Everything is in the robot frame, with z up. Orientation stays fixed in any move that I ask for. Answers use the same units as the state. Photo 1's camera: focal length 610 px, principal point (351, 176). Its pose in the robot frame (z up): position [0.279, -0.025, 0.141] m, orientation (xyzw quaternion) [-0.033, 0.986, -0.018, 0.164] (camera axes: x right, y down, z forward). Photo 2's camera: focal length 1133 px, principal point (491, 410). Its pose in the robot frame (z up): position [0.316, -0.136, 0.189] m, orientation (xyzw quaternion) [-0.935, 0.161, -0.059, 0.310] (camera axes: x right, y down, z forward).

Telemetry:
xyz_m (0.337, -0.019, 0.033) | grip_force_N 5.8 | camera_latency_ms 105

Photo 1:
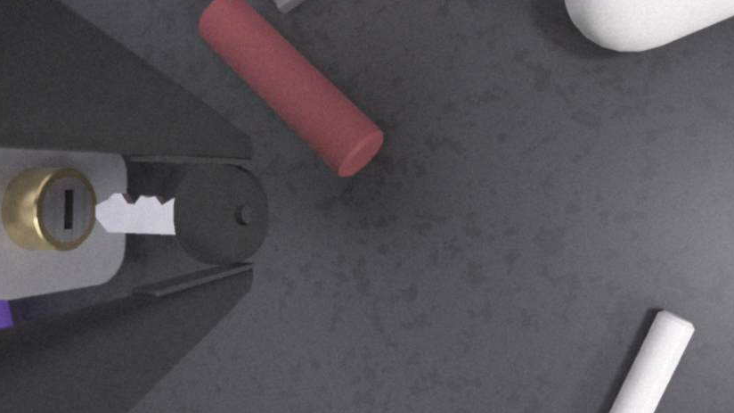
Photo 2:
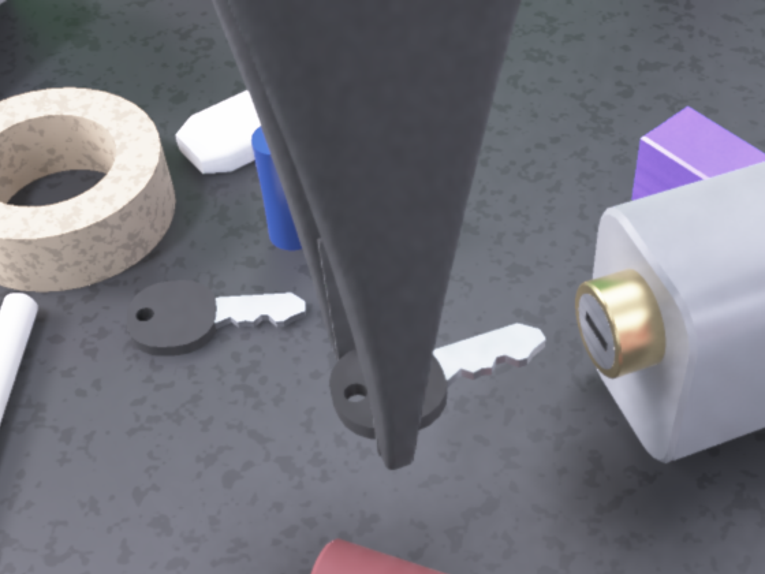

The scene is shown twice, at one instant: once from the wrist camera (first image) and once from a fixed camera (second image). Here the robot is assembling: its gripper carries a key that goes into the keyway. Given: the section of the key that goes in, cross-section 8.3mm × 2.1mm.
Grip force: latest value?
5.8 N
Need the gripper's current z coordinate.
0.033 m
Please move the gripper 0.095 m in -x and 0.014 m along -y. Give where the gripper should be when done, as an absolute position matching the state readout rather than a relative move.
(0.242, -0.033, 0.033)
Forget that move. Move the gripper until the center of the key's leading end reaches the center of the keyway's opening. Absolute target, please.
(0.348, -0.019, 0.030)
